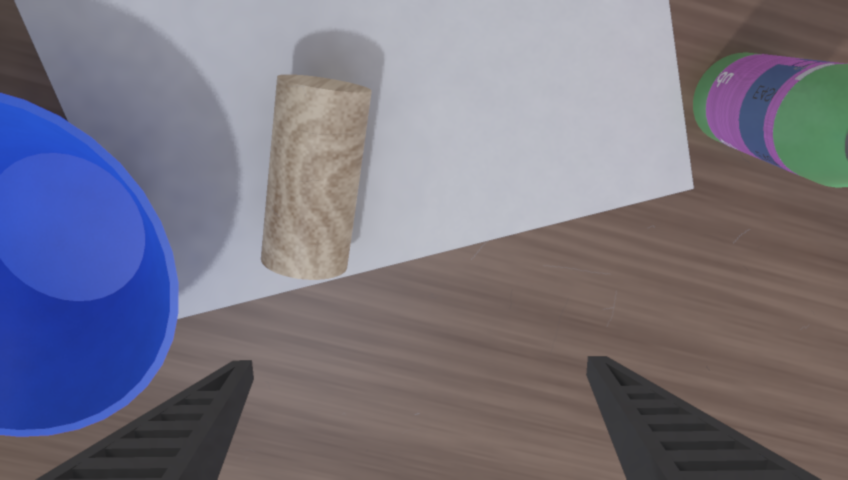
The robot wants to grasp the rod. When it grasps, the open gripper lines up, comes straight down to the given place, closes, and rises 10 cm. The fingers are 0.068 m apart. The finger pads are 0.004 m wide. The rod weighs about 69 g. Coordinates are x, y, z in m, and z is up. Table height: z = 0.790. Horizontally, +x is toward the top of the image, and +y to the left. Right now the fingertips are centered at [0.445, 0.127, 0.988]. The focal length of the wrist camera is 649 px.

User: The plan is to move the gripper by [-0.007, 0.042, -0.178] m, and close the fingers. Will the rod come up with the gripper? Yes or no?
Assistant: Yes

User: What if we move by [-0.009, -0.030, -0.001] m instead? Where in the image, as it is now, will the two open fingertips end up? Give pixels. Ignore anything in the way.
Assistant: [399, 404] and [723, 400]

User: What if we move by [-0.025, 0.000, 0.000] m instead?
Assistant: [263, 470] and [577, 466]

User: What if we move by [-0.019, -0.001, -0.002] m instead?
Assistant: [266, 443] and [581, 439]

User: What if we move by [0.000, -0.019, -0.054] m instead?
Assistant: [366, 270] and [607, 268]
